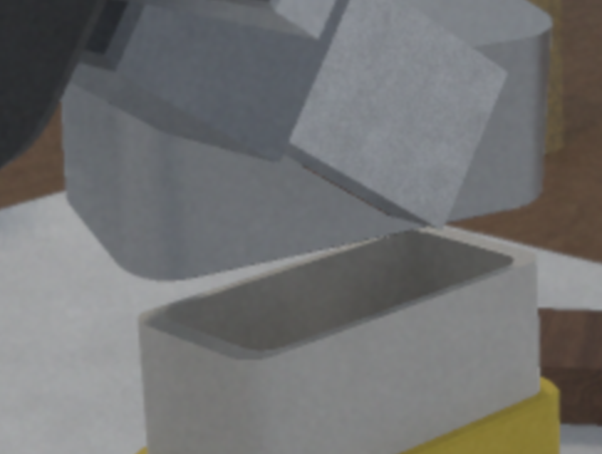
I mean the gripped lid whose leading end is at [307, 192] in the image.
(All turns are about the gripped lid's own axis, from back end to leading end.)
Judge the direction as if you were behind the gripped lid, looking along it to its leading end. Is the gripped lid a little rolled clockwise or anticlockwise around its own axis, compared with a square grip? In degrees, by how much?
Clockwise, 16°
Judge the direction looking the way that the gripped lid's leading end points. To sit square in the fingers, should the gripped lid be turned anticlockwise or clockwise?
Anticlockwise
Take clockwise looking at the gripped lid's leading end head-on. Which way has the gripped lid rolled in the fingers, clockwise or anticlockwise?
Anticlockwise
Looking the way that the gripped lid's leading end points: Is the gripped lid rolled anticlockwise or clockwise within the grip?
Clockwise
